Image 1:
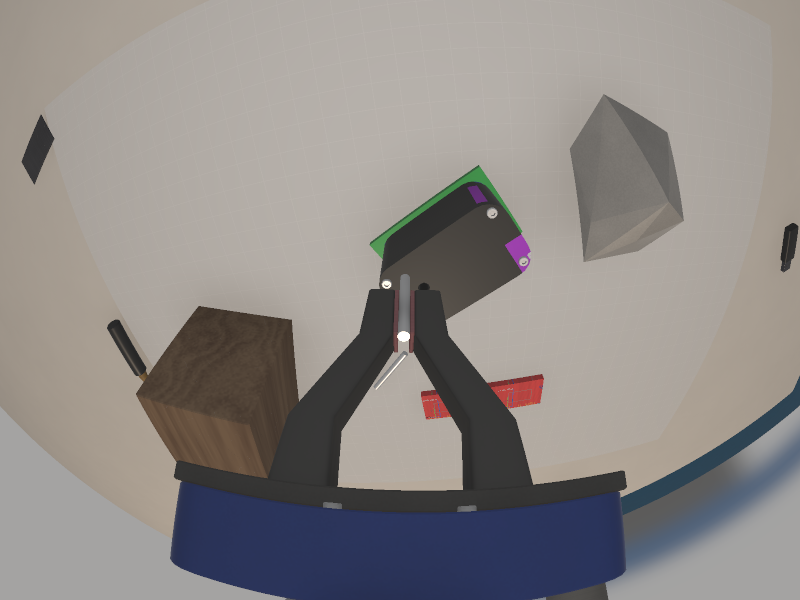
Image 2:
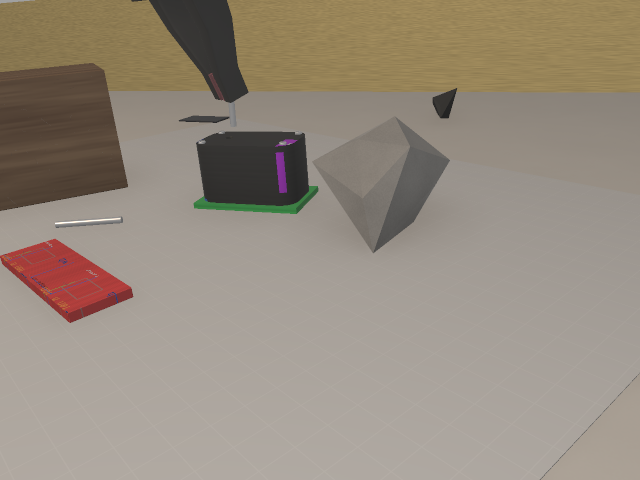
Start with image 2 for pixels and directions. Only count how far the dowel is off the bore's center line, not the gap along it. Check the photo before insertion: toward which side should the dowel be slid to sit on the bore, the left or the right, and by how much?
The left, 3.5 mm
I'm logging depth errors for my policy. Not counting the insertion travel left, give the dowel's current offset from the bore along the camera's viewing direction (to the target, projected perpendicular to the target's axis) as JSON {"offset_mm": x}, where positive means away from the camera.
{"offset_mm": 10.7}
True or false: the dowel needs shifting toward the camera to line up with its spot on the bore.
True
